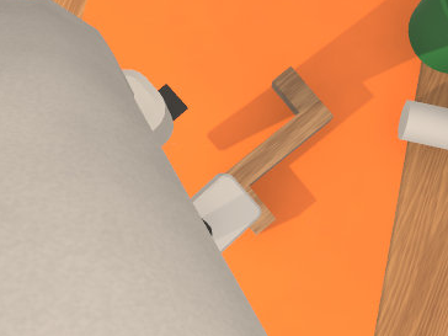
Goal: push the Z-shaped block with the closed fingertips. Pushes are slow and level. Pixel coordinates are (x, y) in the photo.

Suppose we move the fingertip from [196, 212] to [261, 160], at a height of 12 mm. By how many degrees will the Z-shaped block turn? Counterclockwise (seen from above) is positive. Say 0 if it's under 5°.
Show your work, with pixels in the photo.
In the photo, it goes mostly right.
The center of mass is at [273, 150].
The push's line passes through the center of mass.
Pushing right, through the center of mass, slides it with almost no turn.
Answer: 0
